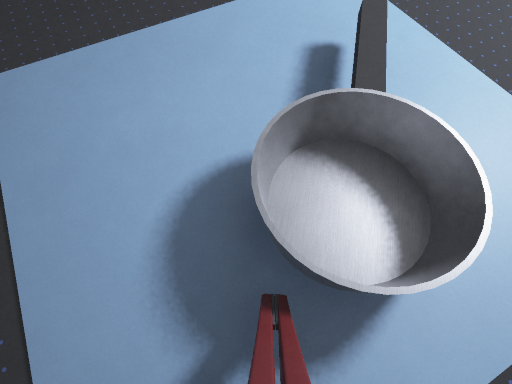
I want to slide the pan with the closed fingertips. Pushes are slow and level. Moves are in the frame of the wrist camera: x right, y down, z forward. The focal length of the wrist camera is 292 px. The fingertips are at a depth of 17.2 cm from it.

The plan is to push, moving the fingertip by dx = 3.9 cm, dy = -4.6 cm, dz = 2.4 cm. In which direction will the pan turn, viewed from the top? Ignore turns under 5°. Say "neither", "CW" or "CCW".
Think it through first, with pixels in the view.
The push goes from [274, 296] to [329, 215].
In the view, it goes mostly up.
The center of mass is at [354, 182].
The push's line passes through the center of mass.
Pushing up, through the center of mass, slides it with almost no turn.
Answer: neither
